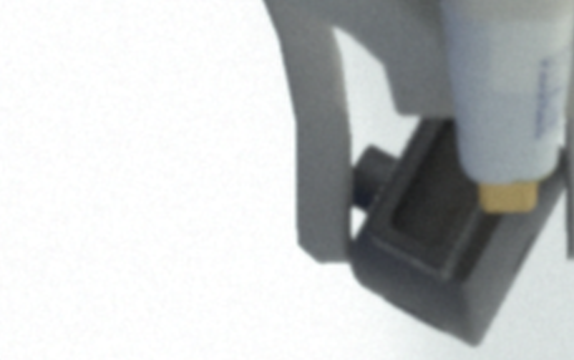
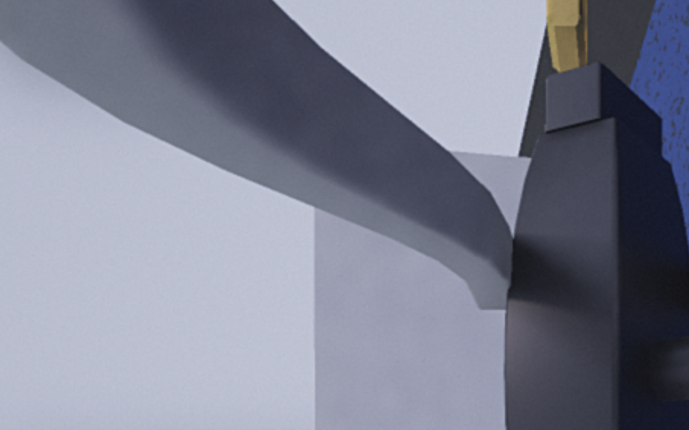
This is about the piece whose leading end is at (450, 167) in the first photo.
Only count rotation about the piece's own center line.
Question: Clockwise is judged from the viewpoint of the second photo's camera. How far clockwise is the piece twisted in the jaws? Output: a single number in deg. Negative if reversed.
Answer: -29
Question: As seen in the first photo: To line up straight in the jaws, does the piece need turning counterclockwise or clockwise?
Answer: Counterclockwise
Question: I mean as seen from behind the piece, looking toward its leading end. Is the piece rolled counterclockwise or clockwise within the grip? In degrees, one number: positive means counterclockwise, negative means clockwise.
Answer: +29
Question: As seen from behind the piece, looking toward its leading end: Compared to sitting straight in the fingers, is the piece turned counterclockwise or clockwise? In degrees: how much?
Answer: Counterclockwise, 29°
